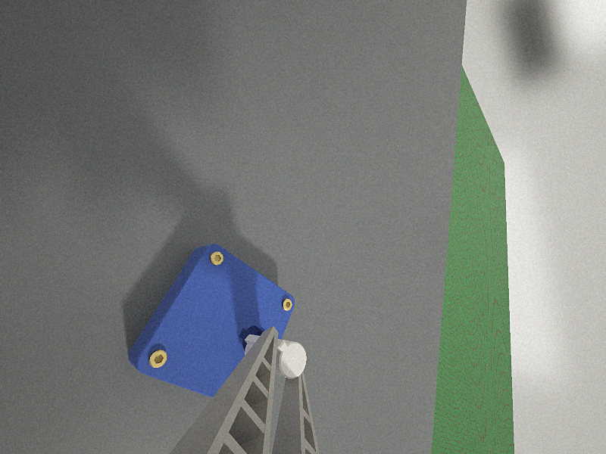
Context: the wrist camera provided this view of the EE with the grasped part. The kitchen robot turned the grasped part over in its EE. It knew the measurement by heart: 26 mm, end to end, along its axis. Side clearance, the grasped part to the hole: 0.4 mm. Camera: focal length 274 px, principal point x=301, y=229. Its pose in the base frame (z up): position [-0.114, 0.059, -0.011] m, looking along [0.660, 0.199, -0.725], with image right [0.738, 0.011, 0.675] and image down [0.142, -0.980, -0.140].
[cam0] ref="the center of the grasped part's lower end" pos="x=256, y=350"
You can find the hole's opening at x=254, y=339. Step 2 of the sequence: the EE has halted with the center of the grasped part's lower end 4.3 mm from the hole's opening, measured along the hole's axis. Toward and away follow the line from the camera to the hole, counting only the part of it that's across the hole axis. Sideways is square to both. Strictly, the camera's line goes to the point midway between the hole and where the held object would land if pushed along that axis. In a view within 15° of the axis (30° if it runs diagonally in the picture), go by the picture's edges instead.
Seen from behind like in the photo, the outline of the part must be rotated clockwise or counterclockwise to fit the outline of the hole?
counterclockwise
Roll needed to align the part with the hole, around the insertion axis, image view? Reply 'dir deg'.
ccw 22
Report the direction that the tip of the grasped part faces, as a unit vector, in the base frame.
[0.09, -0.06, -0.99]
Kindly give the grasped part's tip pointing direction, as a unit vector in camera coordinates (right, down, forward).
[-0.61, 0.21, 0.77]
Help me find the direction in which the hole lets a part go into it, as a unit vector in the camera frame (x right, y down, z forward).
[-0.67, 0.14, 0.72]
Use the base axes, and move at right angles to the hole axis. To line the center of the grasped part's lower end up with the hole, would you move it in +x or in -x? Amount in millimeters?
+x, 1.6 mm
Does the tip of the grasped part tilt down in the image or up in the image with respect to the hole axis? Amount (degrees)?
Down, 2°
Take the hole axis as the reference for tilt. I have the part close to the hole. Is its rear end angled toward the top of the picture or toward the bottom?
Top
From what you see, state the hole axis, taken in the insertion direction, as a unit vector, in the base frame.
[0.00, 0.00, -1.00]
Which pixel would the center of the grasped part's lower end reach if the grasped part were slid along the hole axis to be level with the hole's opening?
x=251, y=348
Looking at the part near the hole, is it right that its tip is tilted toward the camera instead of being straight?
No
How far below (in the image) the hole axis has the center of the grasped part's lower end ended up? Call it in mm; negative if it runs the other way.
3.7
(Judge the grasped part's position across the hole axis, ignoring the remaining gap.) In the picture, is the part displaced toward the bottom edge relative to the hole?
Yes
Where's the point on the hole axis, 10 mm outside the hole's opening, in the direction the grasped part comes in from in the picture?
x=268, y=343
